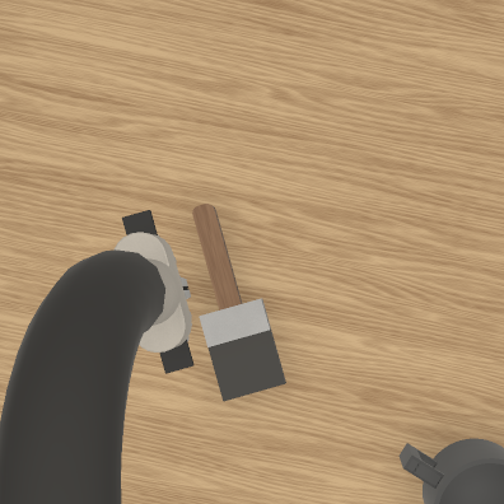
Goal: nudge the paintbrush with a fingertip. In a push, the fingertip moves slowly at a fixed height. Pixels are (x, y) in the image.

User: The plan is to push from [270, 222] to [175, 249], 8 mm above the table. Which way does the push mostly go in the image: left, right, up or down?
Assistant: left

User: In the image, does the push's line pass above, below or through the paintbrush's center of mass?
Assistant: Above it

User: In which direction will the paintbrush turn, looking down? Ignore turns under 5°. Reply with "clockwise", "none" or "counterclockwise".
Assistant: counterclockwise
